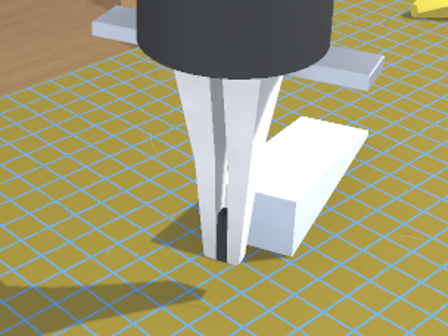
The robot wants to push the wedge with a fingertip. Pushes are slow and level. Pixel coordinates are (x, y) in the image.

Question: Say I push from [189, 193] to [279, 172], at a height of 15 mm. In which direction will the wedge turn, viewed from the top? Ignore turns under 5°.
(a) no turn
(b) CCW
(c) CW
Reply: b
